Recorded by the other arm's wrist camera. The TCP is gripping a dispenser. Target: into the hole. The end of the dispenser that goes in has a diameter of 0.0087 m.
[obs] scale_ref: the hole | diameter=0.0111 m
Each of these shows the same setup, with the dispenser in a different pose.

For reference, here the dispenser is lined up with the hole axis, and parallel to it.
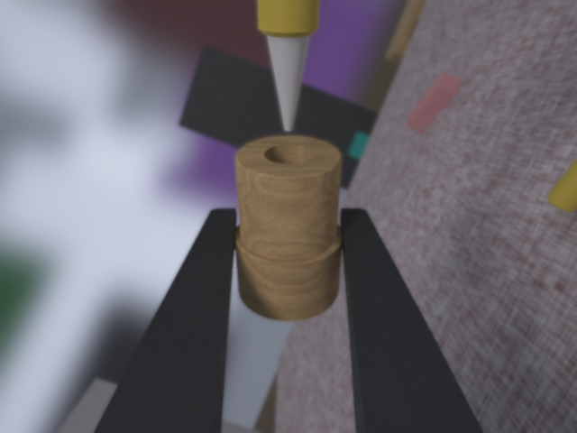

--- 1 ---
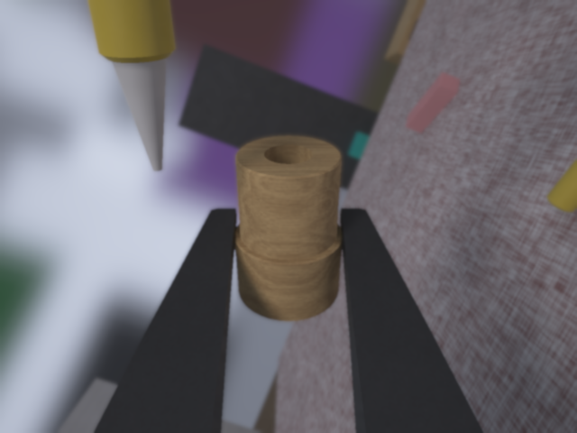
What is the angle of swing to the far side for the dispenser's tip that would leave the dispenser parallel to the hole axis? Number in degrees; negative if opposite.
-0.1
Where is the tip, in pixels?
(157, 169)
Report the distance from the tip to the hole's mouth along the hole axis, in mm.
5.3 mm

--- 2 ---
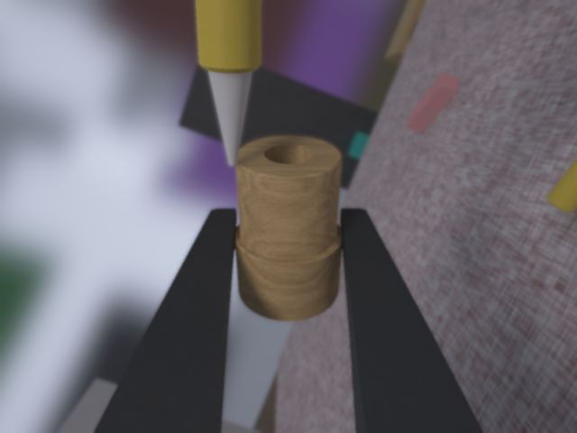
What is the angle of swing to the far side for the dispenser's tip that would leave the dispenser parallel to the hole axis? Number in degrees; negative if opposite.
+2.4
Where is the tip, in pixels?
(232, 164)
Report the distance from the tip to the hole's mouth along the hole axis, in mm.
0.2 mm

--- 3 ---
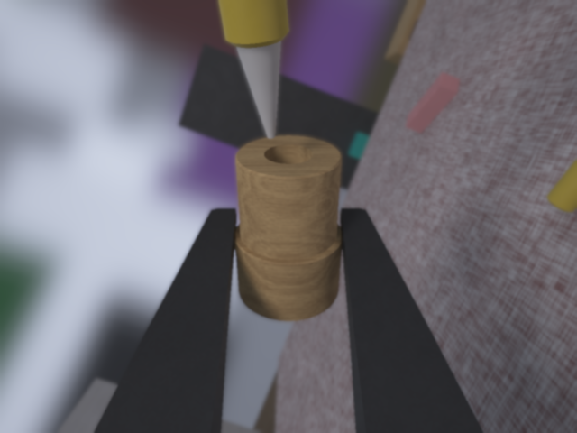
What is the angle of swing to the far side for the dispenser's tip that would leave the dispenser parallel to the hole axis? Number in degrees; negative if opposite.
-6.3
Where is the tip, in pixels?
(271, 136)
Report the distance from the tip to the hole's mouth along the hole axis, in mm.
6.0 mm

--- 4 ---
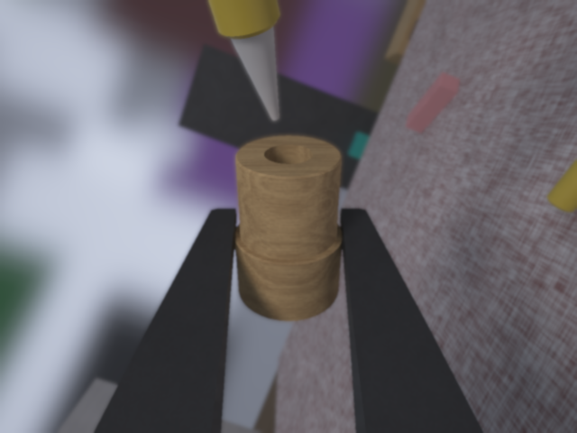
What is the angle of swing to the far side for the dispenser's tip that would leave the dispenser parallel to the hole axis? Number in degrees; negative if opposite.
-13.0
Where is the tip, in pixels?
(275, 118)
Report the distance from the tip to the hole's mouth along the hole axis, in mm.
8.6 mm

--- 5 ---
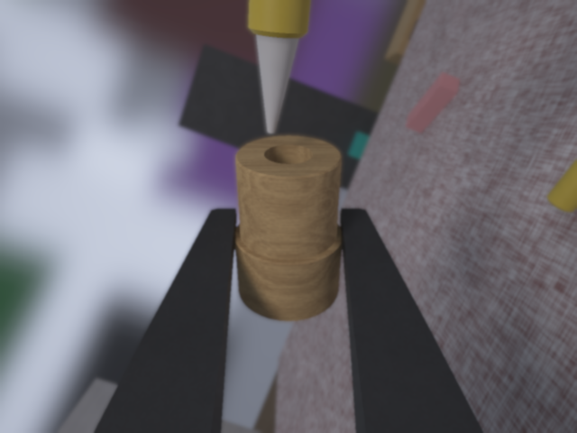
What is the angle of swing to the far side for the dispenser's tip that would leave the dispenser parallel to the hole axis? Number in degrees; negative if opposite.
+3.1
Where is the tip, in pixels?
(271, 132)
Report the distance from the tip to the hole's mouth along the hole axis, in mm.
5.6 mm

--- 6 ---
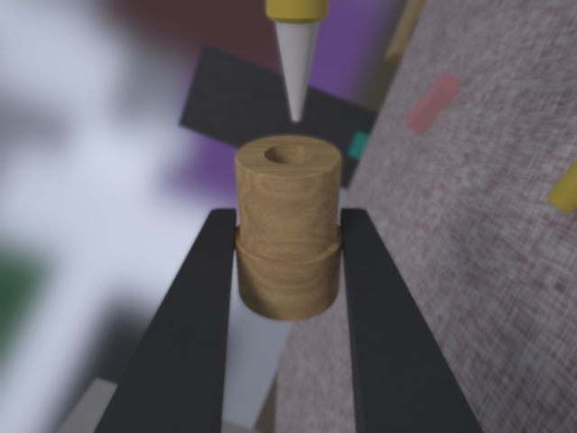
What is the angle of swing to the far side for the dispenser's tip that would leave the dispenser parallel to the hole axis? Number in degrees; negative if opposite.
0.0
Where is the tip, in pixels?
(296, 119)
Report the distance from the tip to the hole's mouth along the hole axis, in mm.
8.3 mm

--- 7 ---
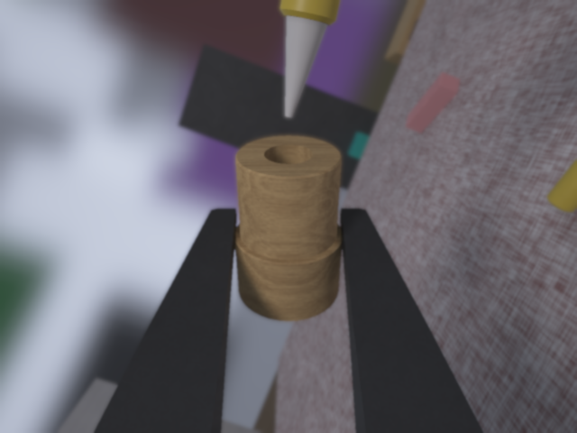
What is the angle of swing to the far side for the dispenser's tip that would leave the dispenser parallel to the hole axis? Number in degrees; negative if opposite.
+10.7
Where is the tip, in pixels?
(288, 116)
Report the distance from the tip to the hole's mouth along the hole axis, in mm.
8.1 mm
